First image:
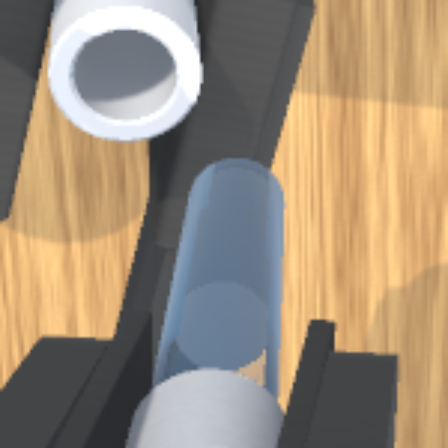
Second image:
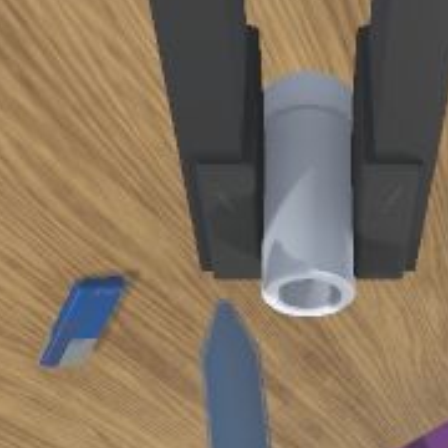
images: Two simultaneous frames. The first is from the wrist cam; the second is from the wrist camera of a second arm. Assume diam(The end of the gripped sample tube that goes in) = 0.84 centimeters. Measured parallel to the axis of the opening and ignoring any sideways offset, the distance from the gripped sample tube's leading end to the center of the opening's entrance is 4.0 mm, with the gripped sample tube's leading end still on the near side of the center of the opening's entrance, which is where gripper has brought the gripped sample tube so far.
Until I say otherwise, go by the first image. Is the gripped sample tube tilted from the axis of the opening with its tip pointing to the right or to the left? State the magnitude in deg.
Right, 5 degrees

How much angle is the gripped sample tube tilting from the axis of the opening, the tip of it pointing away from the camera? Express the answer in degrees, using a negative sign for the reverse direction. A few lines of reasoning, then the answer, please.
If it were straight, the gripped sample tube would be seen about 28° from end-on
It's seen about 18° from end-on
Its tail end leans 28 - 18 = 10° nearer to the camera, so its tip points further from the camera
Answer: +10

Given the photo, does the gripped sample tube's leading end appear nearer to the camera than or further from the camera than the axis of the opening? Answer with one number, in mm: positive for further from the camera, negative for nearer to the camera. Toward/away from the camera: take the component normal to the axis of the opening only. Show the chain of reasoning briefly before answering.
The first image: tip at (239, 176), opening at (125, 77)
The second image: tip at (224, 300), opening at (308, 296)
Let g be the gap along the axis, d the offset away from the first image's camera, and s the offset to the right in the first image
s ≈ 9.5 mm
In the first image it looks 9.2 mm out along the axis: 0.42 g + 0.91 d - 0.06 s = 9.2
In the second image it looks 0.6 mm out along the axis: 0.87 g - 0.47 d + 0.14 s = 0.6
Solving: g = 4.0 mm, d = 8.9 mm
Answer: +8.9
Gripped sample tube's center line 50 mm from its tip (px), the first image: (212, 414)
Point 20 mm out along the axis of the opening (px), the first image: (127, 180)
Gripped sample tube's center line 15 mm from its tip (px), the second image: (235, 405)
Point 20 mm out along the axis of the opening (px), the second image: (308, 424)
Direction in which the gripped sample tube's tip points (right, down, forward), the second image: [-0.13, -0.93, 0.35]
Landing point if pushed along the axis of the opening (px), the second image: (225, 275)
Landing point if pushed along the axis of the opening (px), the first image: (237, 156)

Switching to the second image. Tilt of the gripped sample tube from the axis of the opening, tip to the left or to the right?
Left

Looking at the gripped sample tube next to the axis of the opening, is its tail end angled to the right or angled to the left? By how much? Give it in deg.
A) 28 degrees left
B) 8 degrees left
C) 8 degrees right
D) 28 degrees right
C

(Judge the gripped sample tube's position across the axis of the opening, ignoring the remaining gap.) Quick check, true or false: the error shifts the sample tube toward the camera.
True
